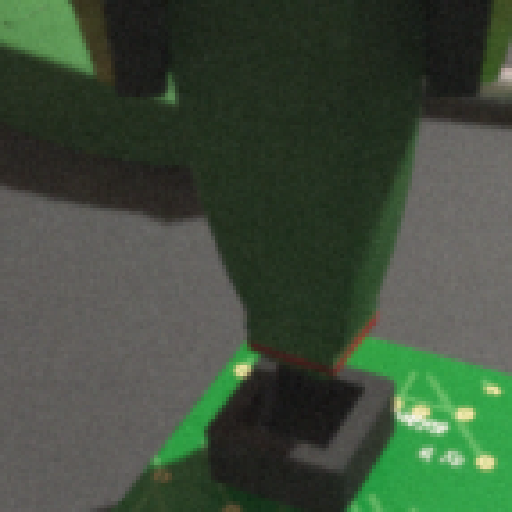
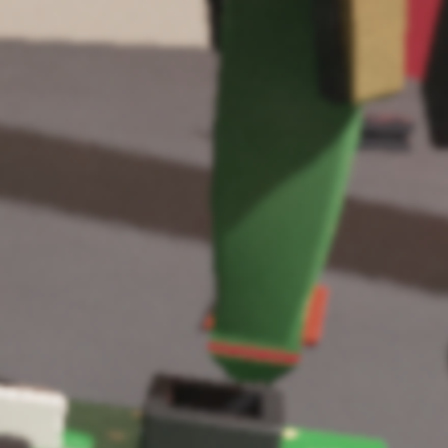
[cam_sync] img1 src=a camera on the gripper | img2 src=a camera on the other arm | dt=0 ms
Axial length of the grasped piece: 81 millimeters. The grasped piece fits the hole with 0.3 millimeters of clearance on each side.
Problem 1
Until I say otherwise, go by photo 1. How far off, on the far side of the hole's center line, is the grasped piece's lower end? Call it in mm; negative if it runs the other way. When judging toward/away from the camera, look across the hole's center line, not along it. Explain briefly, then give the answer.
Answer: Photo 1: tip at [314, 361], hole at [301, 404]
Photo 2: tip at [251, 378], hole at [216, 399]
Let g be the gap along the axis, d the offset away from photo 1's camera, and s the offset to the right in photo 1
s ≈ 1.8 mm
In photo 1 it looks 4.9 mm out along the axis: 0.74 g + 0.68 d - 0.01 s = 4.9
In photo 2 it looks 4.0 mm across the axis (right is positive): 0.89 d + 0.46 s = 4.0
Solving: g = 3.4 mm, d = 3.6 mm
=> 3.6

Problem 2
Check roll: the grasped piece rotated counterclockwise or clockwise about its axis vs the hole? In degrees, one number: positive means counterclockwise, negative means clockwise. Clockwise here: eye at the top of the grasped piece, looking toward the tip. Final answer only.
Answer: -3

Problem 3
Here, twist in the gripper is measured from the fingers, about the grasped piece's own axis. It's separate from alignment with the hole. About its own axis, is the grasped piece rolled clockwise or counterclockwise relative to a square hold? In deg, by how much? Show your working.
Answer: Across its tip, its midline runs from [296, 356] to [333, 367]
Square in the fingers, that would run from [294, 362] to [335, 361]
So it's rolled about 29° clockwise
=> clockwise, 29°

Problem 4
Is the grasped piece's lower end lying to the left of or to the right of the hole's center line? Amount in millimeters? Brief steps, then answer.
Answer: Tip at [314, 361], hole at [301, 404]
Gap along the axis ≈ 3.3 mm
Pushed straight in, it lands at [315, 382]
Its miss has a component of 15.3 px right
Scale that way ≈ 8.48 px/mm
Offset = 15.3 / 8.48 = 1.8 mm
=> right, 1.8 mm

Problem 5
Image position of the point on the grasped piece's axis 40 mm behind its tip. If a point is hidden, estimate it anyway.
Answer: [300, 56]

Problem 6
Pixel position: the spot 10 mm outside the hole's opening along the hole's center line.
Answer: [297, 338]

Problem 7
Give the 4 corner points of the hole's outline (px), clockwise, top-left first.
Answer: [279, 361], [367, 386], [325, 450], [234, 422]

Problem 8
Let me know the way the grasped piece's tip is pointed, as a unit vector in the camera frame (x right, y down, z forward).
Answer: [0.04, 0.78, 0.62]

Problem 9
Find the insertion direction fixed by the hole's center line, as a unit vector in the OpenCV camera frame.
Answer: [0.04, 0.78, 0.62]

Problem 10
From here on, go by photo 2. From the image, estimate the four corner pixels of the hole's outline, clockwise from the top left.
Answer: [173, 380], [262, 392], [261, 419], [166, 407]

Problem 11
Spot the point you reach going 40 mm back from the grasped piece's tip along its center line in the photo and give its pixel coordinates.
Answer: [297, 53]

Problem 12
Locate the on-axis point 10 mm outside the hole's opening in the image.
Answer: [226, 322]

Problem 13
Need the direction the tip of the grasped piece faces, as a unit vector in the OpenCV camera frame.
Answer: [-0.10, 0.95, 0.30]

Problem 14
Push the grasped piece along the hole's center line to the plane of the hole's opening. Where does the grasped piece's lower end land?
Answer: [248, 403]
